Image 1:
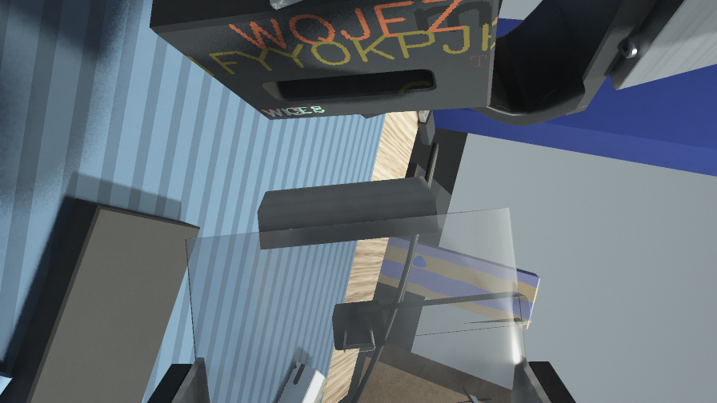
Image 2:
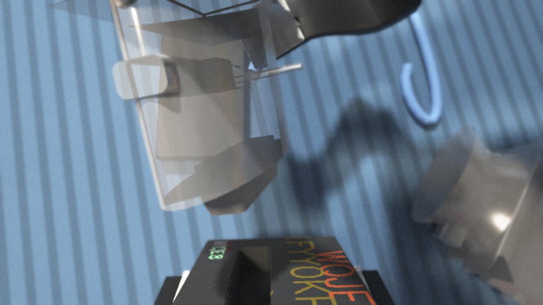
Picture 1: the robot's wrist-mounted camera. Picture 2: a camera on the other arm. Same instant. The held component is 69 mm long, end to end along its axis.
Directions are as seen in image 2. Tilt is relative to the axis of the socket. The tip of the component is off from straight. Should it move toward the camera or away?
toward

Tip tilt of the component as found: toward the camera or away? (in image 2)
As found, the tip is tilted 5° away from the camera.

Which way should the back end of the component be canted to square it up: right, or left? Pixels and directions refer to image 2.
It should be canted right.

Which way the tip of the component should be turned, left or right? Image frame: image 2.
It should be turned to the left.
